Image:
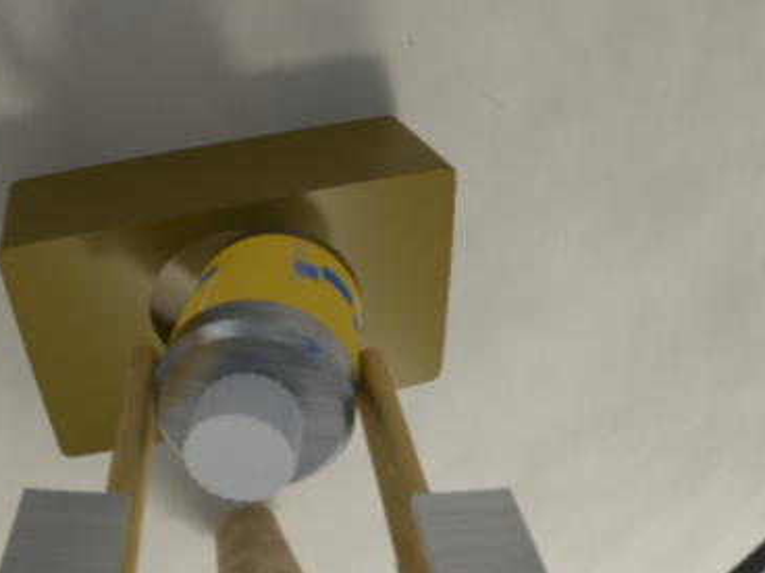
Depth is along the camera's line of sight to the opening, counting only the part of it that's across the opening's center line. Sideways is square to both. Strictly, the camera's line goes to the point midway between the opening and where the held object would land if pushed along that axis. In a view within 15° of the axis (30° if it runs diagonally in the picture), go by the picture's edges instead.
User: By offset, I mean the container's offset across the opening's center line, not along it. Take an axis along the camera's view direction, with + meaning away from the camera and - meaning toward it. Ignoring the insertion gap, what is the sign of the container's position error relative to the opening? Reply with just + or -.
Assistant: -
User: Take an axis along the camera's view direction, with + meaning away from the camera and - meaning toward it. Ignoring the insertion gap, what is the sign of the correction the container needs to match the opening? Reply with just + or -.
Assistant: +
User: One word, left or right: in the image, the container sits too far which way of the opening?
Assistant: right
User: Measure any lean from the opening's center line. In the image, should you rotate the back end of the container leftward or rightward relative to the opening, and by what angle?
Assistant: Rightward, 18°
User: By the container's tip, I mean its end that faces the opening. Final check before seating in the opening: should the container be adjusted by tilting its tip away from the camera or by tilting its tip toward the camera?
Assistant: It should be adjusted by tilting its tip 14° toward the camera.
